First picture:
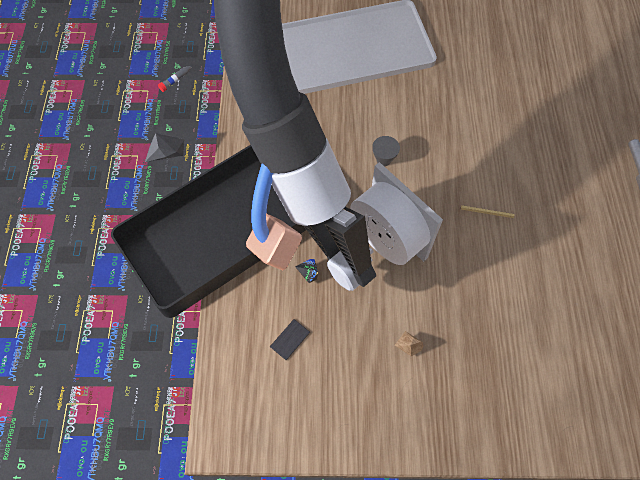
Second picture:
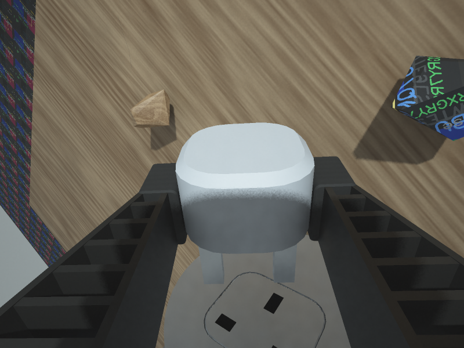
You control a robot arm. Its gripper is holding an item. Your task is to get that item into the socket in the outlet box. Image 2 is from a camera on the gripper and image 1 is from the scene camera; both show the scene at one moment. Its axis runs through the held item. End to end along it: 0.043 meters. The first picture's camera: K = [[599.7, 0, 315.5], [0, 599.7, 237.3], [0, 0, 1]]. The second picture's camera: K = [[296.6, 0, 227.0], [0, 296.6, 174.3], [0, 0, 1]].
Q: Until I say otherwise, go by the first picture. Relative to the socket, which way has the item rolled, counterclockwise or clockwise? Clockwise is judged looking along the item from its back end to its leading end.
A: Counterclockwise

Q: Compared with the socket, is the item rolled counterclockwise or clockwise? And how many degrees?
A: Counterclockwise, 34.0°

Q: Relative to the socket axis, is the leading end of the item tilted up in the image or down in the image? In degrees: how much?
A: Up, 0.1°
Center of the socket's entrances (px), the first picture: [380, 232]
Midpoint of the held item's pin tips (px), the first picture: [368, 252]
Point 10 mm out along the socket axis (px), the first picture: [373, 238]
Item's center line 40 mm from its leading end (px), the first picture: [340, 275]
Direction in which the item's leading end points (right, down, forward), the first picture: [0.75, -0.61, 0.27]
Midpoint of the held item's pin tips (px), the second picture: [247, 257]
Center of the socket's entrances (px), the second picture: [264, 317]
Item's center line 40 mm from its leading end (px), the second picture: [243, 154]
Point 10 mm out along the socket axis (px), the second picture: [264, 300]
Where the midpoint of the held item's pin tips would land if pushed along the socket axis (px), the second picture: [249, 304]
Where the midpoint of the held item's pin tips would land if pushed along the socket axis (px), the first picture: [385, 237]
